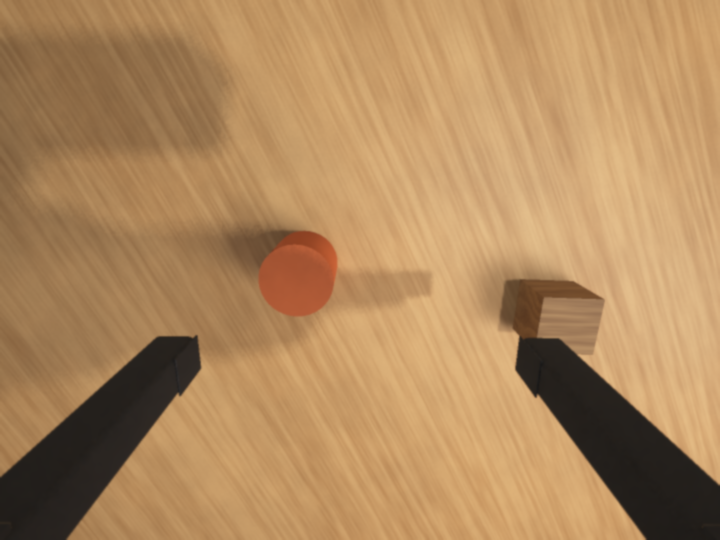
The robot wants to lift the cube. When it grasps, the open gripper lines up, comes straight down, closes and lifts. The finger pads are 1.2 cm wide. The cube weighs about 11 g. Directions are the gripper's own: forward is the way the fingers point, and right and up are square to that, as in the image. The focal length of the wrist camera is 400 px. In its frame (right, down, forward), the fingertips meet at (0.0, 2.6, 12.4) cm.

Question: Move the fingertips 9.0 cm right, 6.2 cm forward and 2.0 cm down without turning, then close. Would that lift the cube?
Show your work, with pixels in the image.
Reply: Open fingertips: (445, 329) and (652, 330)
Their height above the table: 1.4 cm
Way in: clear.
The fingers overlap it by 1.2 cm from their tips.
Width at the pads: 2.6 cm
Once gripped, the pads press on it head-on.
Weight: about 11 g
Center of mass: (554, 315), 0.7 cm horizontally from the middle of where it's gripped
The pads can hold that.
Answer: Yes.

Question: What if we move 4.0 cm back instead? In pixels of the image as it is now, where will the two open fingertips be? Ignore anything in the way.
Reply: (128, 439) and (586, 441)

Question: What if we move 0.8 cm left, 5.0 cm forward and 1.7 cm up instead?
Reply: (222, 259) and (457, 260)

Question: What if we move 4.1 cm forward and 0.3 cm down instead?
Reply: (239, 309) and (478, 311)

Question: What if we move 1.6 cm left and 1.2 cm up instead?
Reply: (143, 314) and (469, 316)
